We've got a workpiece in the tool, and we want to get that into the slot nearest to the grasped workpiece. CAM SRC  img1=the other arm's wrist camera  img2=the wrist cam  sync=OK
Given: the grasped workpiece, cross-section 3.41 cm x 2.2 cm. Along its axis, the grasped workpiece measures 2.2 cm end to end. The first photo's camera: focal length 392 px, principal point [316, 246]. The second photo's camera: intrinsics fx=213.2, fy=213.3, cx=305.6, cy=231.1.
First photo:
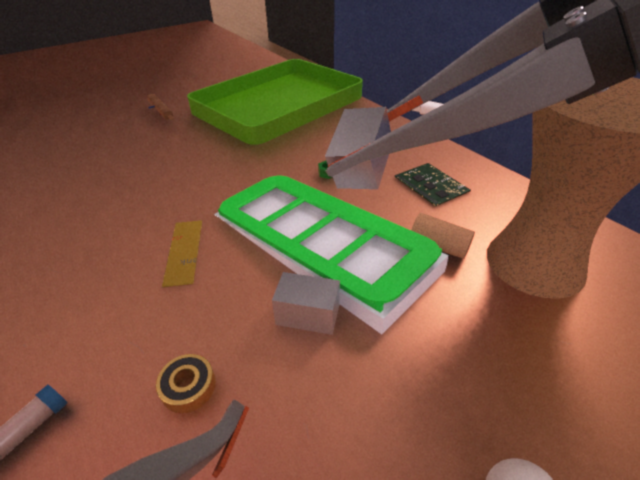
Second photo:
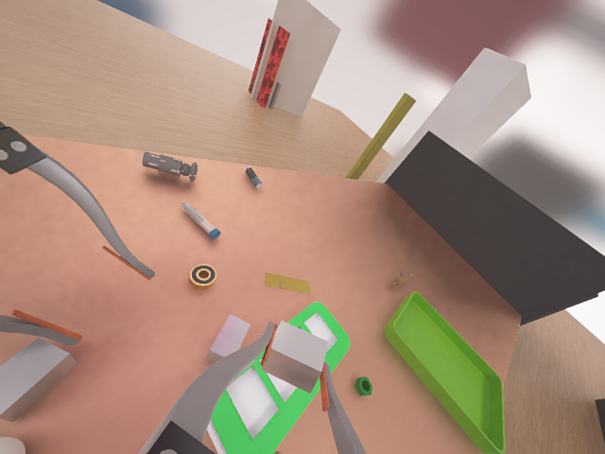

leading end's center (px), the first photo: [365, 164]
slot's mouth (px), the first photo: [373, 255]
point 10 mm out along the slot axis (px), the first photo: [374, 243]
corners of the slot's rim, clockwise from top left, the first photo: [336, 263], [375, 232], [411, 248], [371, 283]
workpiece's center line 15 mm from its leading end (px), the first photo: [359, 142]
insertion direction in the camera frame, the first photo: [0.08, 0.77, 0.63]
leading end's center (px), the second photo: [291, 365]
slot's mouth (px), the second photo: [253, 398]
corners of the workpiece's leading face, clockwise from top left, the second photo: [274, 341], [318, 362], [310, 394], [261, 369]
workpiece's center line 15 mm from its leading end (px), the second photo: [296, 351]
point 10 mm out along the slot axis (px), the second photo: [258, 395]
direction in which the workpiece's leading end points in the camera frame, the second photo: [-0.27, 0.87, 0.41]
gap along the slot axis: 63 mm
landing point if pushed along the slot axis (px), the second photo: [255, 391]
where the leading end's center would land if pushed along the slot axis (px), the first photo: [365, 255]
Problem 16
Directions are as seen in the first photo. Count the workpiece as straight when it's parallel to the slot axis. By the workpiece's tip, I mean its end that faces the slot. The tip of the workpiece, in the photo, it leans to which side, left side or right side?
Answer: right
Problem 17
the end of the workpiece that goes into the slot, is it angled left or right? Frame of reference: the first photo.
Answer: right
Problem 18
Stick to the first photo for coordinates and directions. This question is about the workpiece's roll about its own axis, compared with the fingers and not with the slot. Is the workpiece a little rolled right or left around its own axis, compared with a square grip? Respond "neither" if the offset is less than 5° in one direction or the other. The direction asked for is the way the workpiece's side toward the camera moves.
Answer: neither
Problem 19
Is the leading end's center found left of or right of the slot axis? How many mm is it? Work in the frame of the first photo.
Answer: 5 mm left
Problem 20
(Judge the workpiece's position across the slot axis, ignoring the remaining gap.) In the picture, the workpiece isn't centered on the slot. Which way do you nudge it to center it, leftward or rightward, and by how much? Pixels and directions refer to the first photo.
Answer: Rightward, 5 mm
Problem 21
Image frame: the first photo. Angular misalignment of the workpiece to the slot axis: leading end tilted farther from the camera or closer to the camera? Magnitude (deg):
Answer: 16° farther
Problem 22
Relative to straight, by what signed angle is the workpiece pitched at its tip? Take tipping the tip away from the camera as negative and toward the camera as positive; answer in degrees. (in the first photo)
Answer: -16°
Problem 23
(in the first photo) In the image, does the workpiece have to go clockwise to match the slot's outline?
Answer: Yes.
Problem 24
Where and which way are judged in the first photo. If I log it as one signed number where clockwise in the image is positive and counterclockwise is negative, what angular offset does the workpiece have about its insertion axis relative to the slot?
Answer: -23°
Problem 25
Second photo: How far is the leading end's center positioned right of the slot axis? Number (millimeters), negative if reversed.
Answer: 1
